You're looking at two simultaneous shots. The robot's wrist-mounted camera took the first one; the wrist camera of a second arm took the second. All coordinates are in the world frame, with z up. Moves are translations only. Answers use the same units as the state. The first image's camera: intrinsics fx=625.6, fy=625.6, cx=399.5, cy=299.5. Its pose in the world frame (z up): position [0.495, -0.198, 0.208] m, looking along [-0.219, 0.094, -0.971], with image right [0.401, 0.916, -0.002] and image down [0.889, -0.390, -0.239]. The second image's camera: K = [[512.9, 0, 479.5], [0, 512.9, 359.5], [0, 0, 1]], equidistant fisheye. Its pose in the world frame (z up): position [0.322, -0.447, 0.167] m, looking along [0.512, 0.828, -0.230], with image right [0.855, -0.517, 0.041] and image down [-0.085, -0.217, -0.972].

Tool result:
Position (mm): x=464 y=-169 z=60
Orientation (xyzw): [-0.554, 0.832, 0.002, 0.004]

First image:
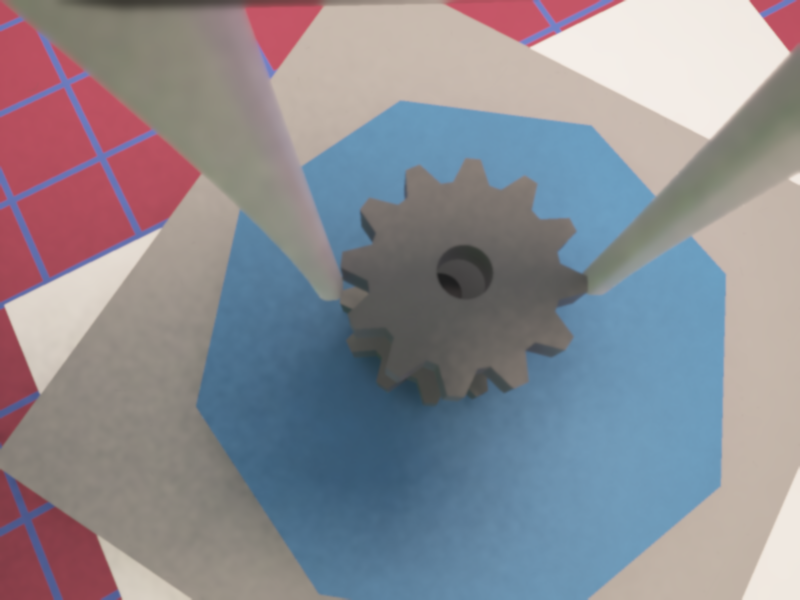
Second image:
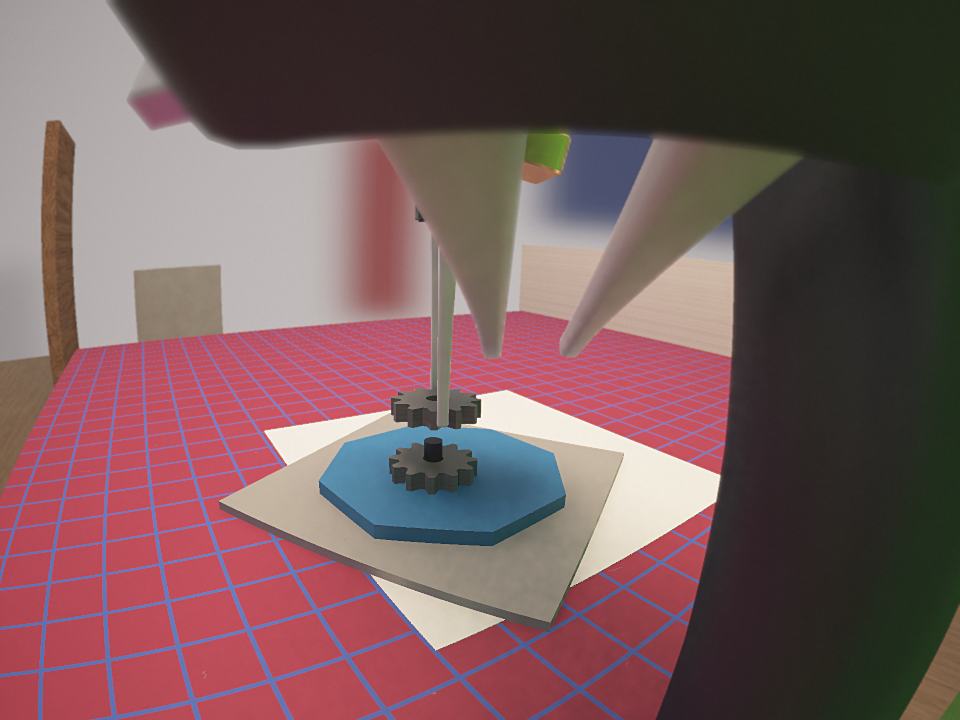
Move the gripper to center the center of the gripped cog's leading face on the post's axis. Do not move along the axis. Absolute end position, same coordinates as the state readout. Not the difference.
x=461 y=-172 z=60
